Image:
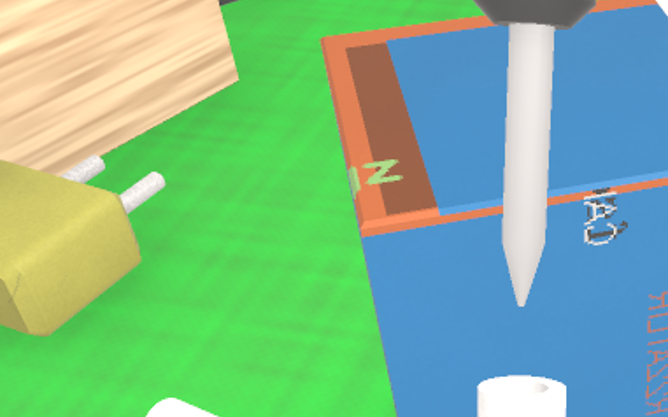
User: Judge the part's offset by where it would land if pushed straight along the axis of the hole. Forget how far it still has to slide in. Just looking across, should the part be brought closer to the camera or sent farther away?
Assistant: closer
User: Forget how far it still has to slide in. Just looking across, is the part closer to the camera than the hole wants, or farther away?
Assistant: farther away
